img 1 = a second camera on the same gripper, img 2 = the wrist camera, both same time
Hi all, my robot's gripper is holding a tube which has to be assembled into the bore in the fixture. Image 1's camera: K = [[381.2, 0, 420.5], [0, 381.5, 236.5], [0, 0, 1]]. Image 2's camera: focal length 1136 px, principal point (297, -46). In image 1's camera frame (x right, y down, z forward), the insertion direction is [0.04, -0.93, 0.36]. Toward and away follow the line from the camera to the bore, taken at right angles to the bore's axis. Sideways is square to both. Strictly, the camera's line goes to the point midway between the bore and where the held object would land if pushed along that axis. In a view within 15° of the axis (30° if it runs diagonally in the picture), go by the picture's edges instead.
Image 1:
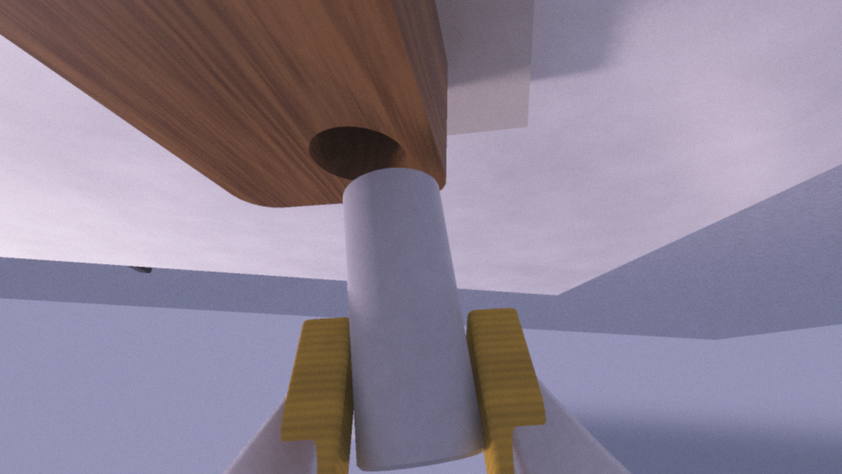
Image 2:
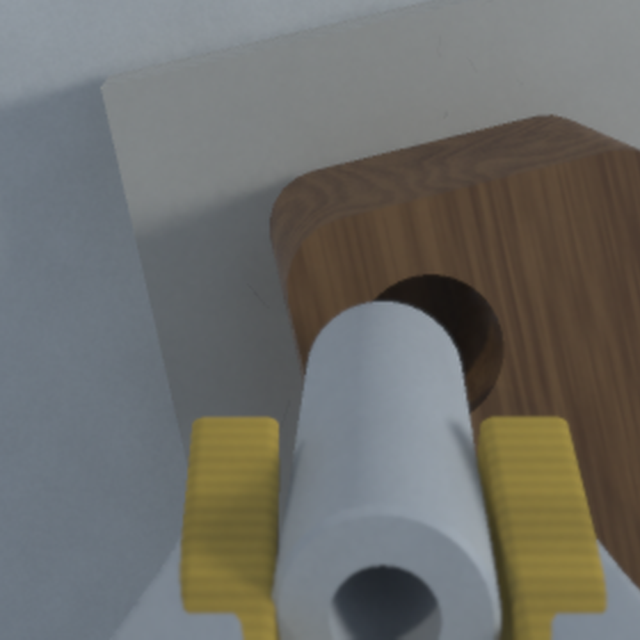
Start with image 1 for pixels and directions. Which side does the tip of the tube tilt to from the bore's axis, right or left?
Left

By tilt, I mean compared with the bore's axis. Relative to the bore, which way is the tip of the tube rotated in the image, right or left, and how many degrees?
Left, 9 degrees

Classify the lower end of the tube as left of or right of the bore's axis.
Right

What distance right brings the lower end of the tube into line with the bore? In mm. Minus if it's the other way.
-7.4

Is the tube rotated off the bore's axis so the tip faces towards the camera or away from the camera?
Away

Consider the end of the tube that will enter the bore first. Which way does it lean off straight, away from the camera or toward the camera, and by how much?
Away from the camera, 6°
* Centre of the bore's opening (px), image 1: (358, 157)
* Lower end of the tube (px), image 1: (391, 196)
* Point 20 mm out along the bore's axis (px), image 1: (348, 247)
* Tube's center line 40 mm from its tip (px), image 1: (417, 415)
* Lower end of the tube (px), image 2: (384, 377)
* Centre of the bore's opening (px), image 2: (428, 351)
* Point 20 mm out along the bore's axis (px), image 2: (465, 411)
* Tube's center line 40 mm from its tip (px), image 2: (385, 575)
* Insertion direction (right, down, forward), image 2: [-0.09, 0.00, 1.00]
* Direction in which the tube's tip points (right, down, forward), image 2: [0.07, -0.07, 0.99]
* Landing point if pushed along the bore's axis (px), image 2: (372, 352)
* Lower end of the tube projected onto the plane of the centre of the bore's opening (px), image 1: (394, 158)

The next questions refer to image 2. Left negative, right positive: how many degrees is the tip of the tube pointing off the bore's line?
10°

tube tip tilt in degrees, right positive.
10

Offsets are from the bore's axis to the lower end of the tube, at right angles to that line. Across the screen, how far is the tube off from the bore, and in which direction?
6.6 mm to the left

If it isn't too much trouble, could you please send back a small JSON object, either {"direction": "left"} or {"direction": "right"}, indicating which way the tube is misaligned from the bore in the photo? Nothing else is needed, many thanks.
{"direction": "left"}
